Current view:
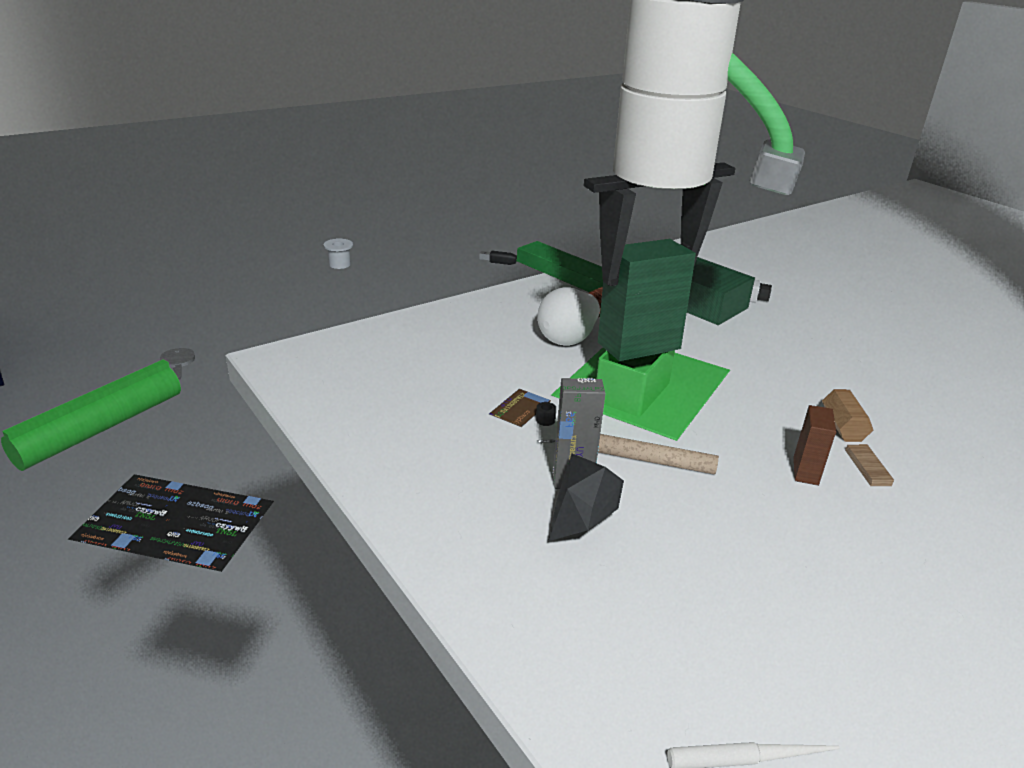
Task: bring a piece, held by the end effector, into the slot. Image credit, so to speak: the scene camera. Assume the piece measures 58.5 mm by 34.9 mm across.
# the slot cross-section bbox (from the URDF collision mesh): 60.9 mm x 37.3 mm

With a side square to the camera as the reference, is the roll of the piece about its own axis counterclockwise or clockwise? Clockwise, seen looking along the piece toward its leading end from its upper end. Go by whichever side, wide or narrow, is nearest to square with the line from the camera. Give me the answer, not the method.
counterclockwise

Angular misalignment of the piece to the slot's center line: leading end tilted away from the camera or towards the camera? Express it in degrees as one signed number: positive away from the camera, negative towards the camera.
-2

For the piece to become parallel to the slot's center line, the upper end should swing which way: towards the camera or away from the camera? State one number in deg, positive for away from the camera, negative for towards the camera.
-2

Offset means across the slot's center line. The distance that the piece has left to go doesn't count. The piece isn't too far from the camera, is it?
Yes, it is.

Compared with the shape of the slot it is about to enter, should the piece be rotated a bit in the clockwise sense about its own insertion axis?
No

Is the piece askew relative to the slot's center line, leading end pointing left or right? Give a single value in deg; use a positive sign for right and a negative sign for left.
+1

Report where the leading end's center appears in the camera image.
(639, 345)

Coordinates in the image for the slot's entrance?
(638, 349)

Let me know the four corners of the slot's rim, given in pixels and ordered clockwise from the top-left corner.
(601, 358), (633, 329), (673, 341), (644, 372)

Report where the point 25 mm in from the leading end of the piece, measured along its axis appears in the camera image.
(642, 318)

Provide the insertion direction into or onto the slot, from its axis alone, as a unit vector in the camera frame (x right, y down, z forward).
[-0.04, 0.85, 0.53]

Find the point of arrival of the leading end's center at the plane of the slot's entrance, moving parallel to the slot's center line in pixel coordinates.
(638, 347)

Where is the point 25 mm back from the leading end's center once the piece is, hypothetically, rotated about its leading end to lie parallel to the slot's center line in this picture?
(643, 318)
